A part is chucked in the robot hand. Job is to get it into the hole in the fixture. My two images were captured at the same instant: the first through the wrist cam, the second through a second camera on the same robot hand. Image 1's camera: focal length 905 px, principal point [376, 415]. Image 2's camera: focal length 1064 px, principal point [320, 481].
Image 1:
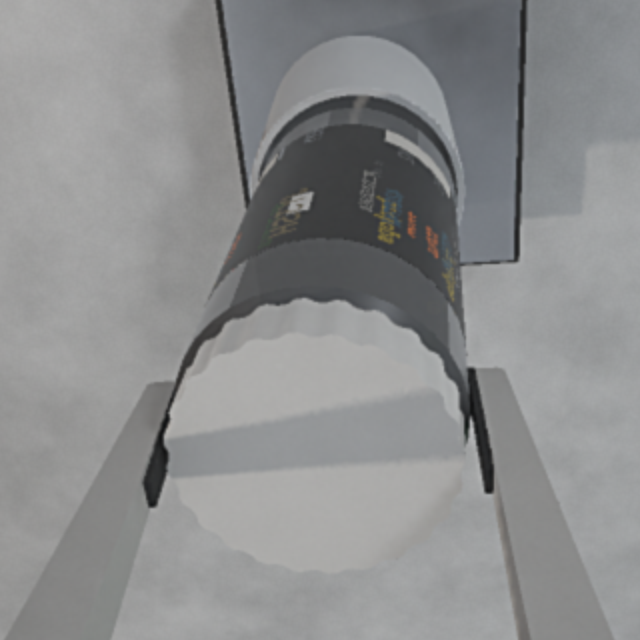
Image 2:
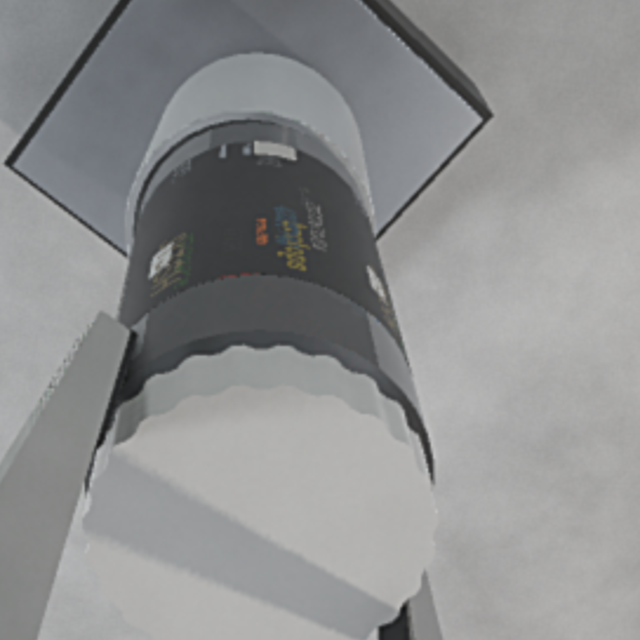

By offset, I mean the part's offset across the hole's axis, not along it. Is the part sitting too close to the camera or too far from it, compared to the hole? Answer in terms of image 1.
Too far
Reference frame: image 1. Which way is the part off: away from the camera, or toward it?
away
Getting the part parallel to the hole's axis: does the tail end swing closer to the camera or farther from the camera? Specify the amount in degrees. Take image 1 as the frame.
closer, 0.8 degrees
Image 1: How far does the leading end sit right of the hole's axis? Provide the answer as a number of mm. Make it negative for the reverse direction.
0.1
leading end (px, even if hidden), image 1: [357, 204]
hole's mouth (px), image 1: [357, 197]
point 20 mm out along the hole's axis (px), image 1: [356, 223]
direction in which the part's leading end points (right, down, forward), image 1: [0.05, -0.57, 0.82]
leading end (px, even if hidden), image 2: [254, 236]
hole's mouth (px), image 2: [250, 239]
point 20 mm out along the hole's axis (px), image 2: [247, 268]
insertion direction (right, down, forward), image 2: [-0.01, -0.54, 0.84]
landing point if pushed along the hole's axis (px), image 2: [254, 234]
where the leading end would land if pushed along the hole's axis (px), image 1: [357, 202]
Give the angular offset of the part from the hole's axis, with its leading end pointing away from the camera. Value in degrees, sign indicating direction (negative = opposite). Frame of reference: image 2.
-1.3
